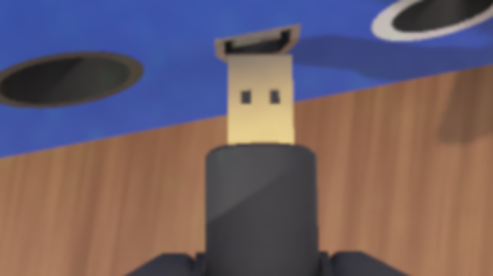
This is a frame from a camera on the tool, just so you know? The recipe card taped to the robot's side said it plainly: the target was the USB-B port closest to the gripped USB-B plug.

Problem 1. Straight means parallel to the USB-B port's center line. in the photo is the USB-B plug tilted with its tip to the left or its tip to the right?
right

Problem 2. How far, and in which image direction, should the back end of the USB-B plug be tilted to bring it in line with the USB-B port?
11° to the right
